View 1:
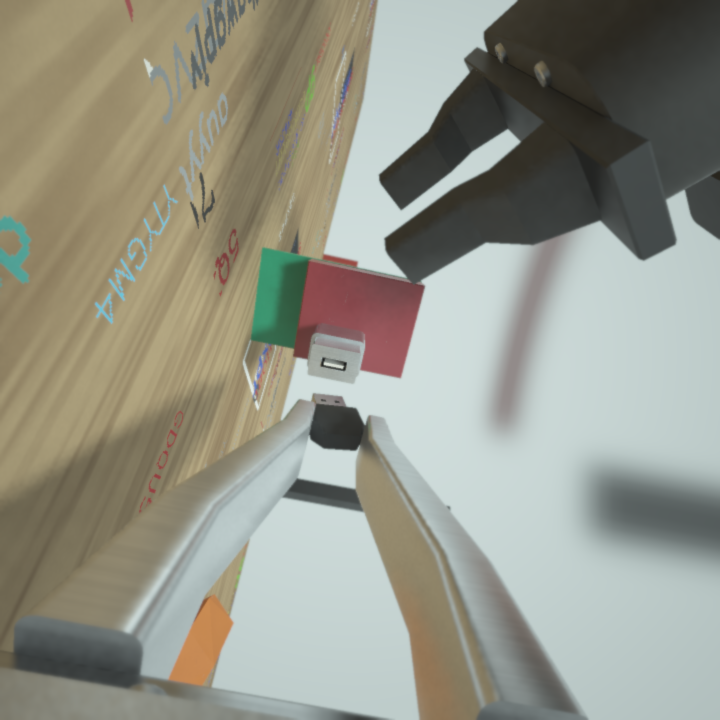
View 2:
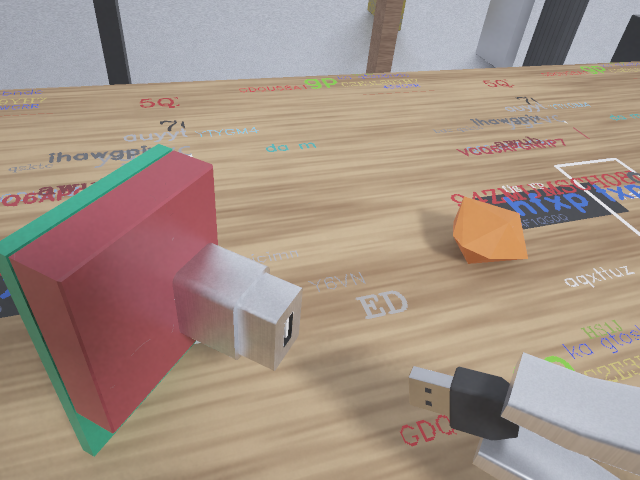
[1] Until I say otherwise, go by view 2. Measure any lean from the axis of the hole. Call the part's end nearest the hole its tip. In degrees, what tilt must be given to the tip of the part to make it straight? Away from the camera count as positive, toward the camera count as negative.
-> -11.9°
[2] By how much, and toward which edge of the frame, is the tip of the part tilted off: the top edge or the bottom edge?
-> 8.7° toward the bottom edge
